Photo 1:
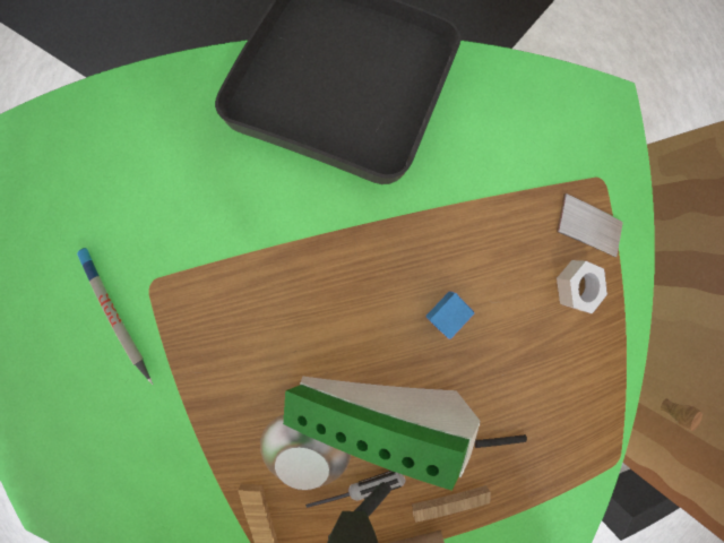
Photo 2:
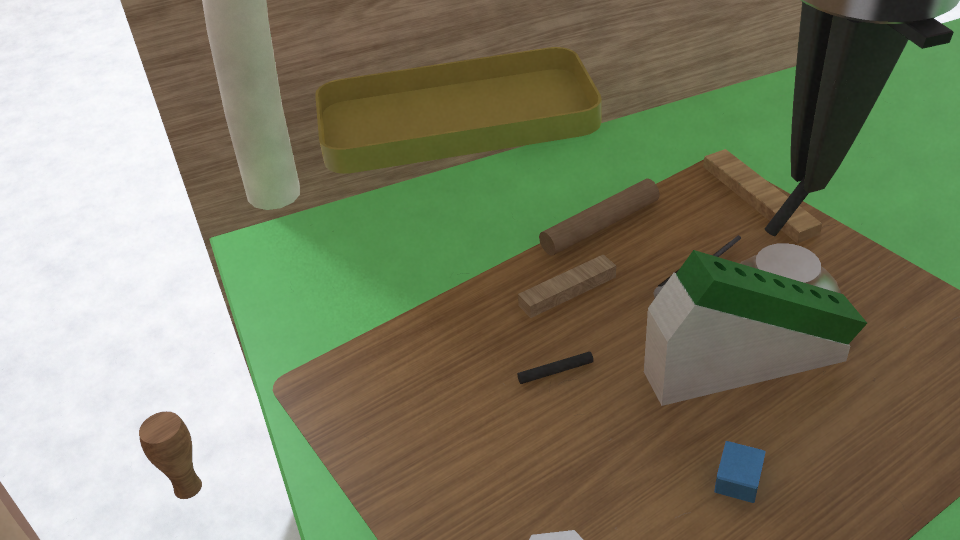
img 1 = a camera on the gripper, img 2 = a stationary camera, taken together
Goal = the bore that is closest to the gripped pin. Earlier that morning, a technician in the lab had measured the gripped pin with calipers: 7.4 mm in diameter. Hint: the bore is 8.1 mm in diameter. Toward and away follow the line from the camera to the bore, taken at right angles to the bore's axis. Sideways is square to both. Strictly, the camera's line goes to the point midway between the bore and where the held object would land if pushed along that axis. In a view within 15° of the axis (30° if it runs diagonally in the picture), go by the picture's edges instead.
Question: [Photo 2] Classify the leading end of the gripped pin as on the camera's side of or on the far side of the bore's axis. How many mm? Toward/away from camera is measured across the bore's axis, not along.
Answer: Far side, 2 mm

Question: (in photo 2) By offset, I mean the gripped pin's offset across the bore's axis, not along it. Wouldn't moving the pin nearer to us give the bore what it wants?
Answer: Yes
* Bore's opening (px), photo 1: x=408, y=462
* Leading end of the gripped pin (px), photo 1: x=384, y=487
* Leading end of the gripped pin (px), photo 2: x=770, y=232
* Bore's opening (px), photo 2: x=740, y=272
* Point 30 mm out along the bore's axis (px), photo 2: x=771, y=231
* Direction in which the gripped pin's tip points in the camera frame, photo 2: [-0.44, 0.75, 0.49]
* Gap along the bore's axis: 28 mm
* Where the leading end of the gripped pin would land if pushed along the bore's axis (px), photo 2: x=740, y=270
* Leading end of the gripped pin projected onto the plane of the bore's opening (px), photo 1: x=405, y=464

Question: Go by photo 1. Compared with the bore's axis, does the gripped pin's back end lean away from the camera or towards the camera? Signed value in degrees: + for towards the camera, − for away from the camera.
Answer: 0

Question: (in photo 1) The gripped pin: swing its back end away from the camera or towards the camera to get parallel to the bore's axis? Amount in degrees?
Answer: 0 degrees

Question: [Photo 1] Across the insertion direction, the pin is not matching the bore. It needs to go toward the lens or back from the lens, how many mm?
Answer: Toward the lens, 2 mm.

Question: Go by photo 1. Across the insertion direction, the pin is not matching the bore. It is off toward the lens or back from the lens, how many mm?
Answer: Back from the lens, 2 mm.
